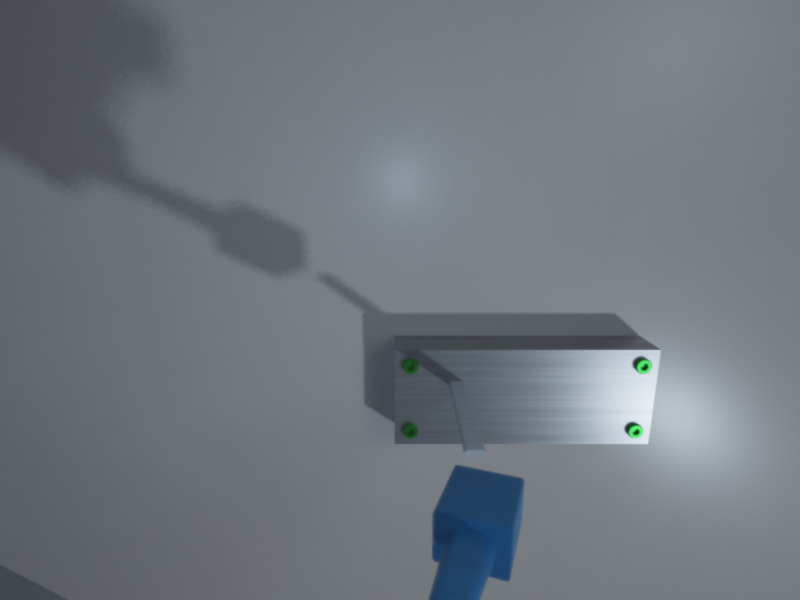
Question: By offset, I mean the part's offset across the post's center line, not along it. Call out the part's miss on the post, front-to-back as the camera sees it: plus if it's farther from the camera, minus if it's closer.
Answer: +1.5 mm
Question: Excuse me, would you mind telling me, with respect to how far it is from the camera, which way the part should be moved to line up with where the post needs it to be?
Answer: Nearer the camera
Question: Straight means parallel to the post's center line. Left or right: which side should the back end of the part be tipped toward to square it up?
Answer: Right
